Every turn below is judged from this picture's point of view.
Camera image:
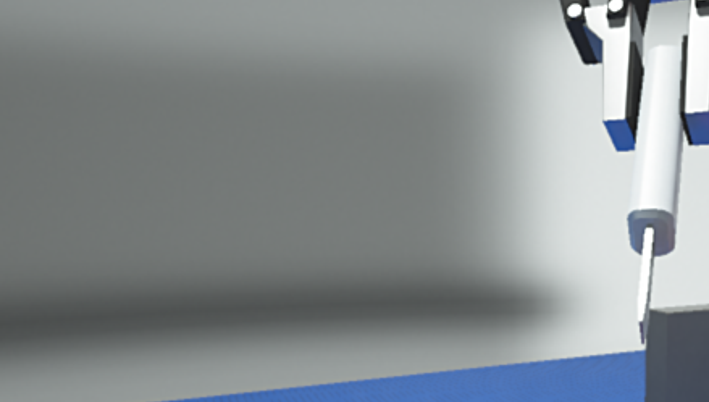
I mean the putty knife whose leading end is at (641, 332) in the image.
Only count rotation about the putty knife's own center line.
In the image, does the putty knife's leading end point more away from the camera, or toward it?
Toward
